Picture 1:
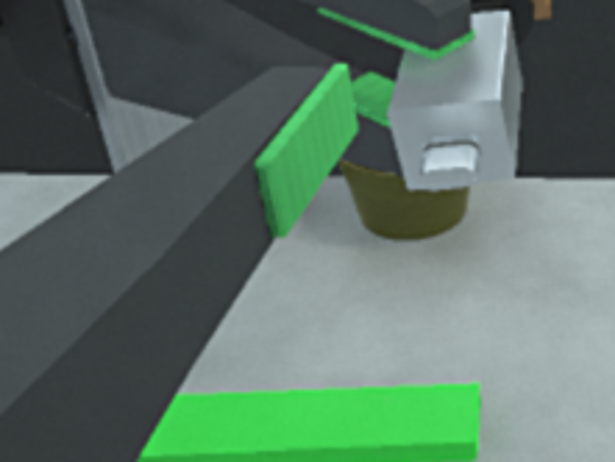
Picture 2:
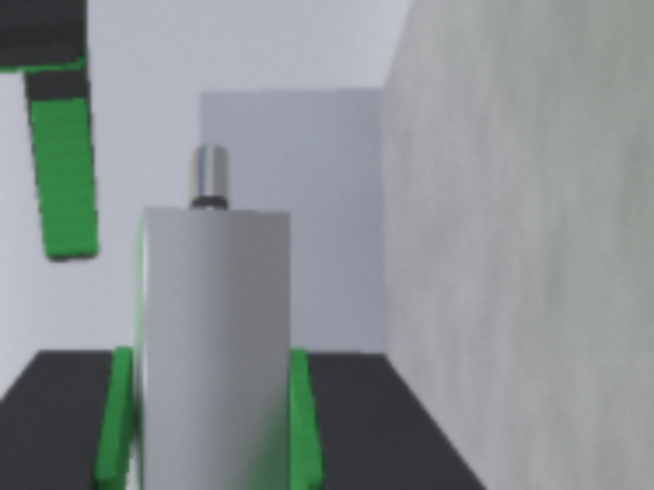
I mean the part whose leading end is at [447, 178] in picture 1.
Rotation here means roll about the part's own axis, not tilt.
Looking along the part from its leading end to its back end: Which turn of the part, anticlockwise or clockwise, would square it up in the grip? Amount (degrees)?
8° clockwise
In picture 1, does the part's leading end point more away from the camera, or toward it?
toward
